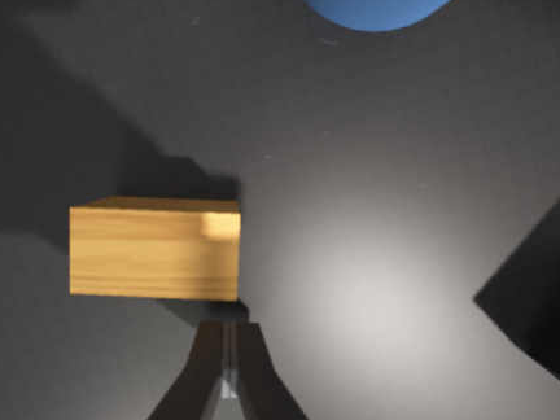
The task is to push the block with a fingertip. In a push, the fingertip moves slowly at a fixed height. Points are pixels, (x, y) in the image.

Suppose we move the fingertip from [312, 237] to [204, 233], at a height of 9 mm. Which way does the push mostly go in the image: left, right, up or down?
left

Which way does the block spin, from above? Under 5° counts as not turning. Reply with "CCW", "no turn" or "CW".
no turn
